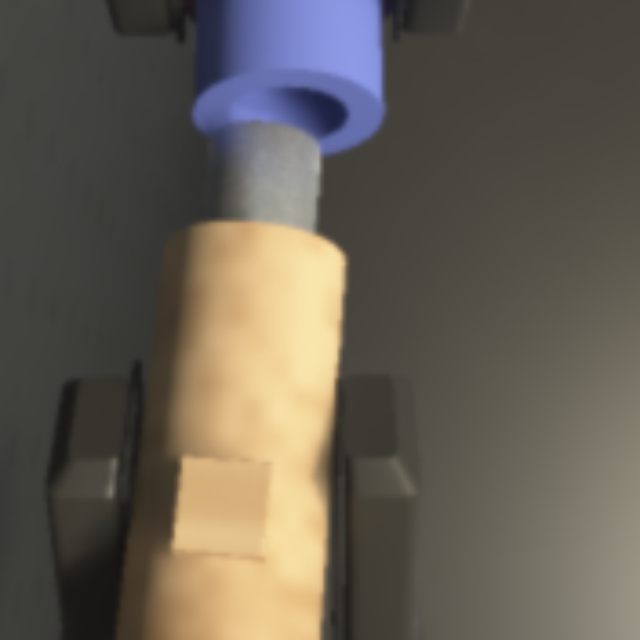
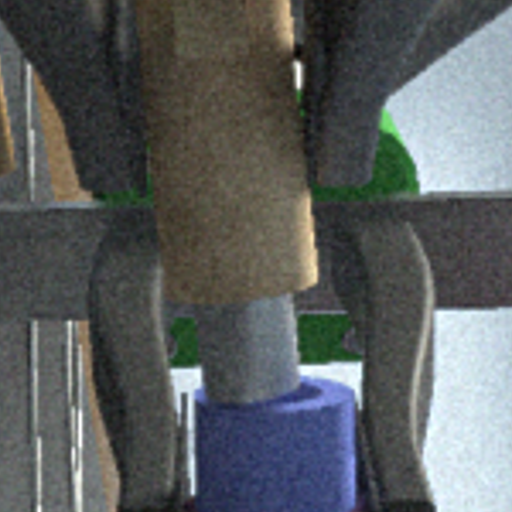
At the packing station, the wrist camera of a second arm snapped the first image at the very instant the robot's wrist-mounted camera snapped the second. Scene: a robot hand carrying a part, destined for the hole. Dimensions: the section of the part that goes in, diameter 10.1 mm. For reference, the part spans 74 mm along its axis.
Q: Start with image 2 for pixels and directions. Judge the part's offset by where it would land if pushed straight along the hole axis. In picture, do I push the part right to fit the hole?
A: Yes

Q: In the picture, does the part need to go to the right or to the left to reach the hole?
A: It needs to go to the right.

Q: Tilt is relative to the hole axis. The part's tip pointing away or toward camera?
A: away

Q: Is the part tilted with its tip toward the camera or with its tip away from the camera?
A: It's tilted 2° with its tip away from the camera.

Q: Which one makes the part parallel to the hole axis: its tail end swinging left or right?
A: right

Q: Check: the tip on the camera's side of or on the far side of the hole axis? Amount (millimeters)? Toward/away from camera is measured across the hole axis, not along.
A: camera's side, 3 mm

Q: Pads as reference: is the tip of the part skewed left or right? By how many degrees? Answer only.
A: right, 5°
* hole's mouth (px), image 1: (288, 115)
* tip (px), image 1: (265, 144)
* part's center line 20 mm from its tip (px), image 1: (244, 360)
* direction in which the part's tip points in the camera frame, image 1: [0.08, -0.87, 0.49]
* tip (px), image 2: (252, 389)
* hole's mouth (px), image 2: (272, 392)
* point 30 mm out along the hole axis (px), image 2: (265, 105)
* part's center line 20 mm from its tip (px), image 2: (231, 196)
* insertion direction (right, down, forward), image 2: [0.03, 1.00, 0.06]
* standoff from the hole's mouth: 1 mm
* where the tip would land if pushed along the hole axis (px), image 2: (252, 400)
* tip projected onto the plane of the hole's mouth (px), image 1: (265, 132)

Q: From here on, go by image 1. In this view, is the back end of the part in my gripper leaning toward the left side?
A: Yes

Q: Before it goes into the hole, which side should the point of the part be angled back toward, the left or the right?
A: It should be angled back toward the left.
